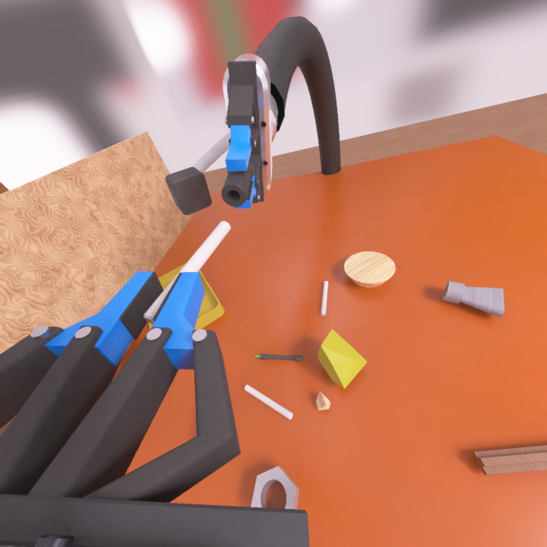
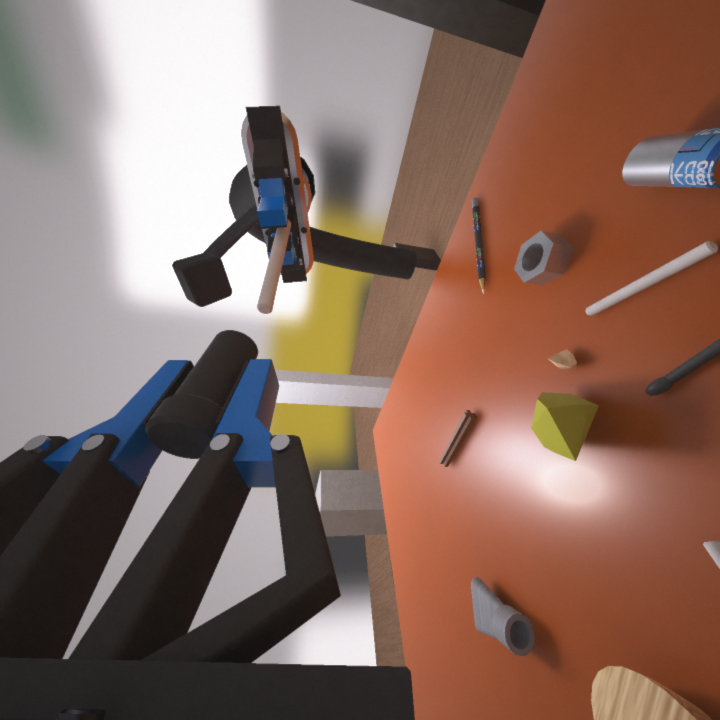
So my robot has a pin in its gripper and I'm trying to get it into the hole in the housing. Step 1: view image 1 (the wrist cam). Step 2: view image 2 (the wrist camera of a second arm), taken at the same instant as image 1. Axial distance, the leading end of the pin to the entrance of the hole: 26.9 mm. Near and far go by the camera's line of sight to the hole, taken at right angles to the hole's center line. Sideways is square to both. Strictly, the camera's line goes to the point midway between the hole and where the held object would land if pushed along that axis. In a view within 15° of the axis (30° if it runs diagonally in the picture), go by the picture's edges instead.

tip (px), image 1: (226, 225)
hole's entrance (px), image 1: (233, 196)
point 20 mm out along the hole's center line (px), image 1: (229, 213)
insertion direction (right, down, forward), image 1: [0.03, -0.77, 0.64]
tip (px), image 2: (264, 310)
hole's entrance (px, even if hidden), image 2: (236, 347)
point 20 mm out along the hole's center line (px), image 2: (251, 320)
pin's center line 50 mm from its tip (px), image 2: (280, 244)
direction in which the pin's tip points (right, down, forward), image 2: [0.00, 0.84, -0.54]
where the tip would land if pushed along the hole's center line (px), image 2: (245, 344)
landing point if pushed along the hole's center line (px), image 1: (232, 201)
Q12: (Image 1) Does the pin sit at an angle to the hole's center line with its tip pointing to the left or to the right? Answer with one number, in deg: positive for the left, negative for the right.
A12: -16
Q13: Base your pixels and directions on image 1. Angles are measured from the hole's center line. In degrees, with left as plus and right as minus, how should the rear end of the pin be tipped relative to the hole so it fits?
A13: -16°
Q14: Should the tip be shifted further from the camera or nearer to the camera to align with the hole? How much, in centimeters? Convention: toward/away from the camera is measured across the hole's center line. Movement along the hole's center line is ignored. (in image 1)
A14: nearer, 0.44 cm
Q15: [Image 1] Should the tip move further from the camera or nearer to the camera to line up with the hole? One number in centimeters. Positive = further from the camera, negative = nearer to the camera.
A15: -0.44
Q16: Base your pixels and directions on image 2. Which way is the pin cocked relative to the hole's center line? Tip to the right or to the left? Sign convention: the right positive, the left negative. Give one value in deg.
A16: 11
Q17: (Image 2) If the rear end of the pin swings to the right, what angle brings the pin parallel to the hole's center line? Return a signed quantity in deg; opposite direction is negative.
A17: 11
